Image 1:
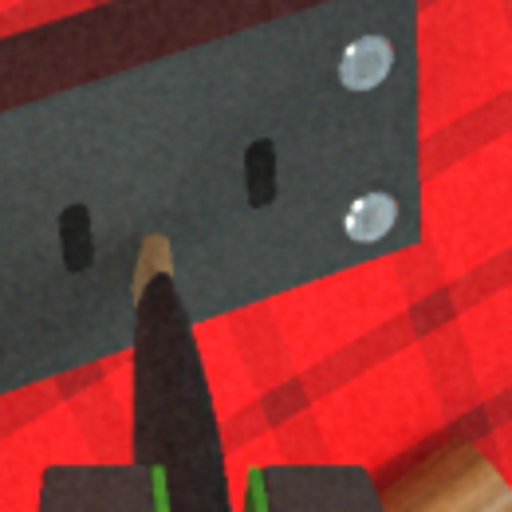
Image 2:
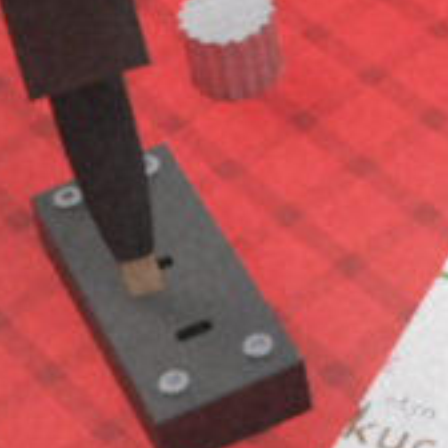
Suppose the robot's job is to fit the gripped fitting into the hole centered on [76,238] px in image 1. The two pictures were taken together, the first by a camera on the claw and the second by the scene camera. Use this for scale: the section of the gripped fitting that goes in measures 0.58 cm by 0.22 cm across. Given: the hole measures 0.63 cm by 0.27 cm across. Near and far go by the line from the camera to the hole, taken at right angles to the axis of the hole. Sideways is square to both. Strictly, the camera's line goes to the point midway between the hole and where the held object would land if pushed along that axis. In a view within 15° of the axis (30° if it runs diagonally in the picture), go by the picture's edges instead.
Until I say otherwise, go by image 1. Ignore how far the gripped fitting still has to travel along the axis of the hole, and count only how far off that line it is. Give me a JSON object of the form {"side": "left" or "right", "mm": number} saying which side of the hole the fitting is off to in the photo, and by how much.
{"side": "right", "mm": 3.2}
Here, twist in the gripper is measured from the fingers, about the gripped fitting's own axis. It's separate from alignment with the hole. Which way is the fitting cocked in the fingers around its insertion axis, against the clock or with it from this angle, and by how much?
With the clock, 8°
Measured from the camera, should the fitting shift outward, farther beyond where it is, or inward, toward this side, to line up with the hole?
Inward
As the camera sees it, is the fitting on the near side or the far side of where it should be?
the far side
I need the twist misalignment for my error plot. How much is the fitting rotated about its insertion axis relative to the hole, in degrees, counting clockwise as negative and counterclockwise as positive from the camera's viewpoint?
-17°
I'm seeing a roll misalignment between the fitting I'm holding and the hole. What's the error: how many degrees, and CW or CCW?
17° CW
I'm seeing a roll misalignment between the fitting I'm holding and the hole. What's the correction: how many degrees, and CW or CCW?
17° CCW
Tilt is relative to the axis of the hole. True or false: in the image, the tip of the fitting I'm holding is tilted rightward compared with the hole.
True
